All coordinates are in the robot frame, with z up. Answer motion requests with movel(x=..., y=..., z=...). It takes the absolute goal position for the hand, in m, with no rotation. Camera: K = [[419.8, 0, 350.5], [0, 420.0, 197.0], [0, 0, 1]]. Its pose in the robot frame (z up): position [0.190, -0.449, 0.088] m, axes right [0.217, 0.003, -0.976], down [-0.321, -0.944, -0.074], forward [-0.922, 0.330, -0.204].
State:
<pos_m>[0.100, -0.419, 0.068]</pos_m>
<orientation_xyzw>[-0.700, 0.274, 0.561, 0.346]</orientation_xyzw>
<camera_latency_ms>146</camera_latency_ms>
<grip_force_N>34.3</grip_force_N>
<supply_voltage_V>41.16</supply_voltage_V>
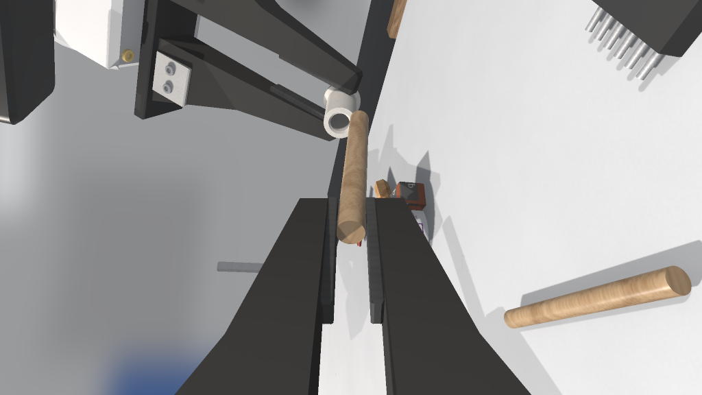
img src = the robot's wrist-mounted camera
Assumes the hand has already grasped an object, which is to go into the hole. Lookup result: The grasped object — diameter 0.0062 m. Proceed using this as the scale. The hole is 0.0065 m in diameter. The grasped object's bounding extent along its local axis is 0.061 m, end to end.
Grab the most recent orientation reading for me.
[-0.700, 0.274, 0.561, 0.346]
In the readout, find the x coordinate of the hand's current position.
0.100 m
